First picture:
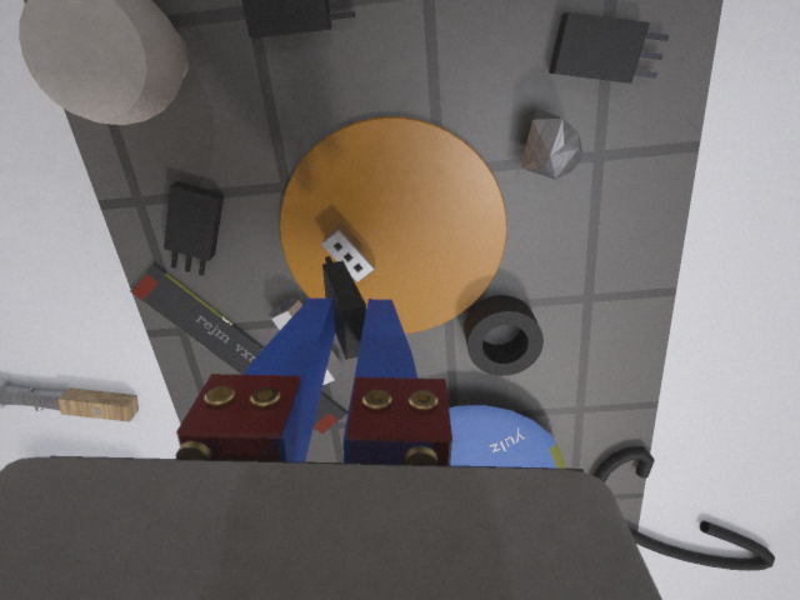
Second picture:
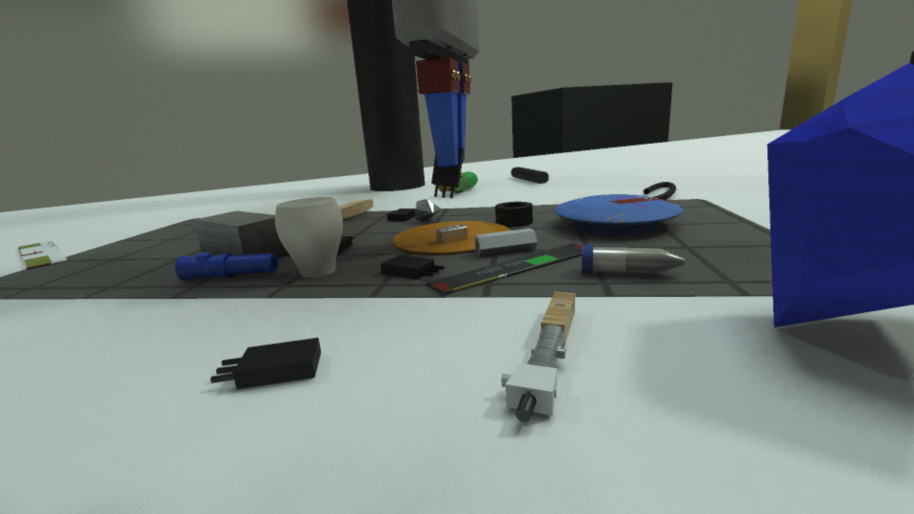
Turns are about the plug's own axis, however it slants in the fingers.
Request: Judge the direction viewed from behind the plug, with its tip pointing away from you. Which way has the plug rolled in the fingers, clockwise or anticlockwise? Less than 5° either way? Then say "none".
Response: none
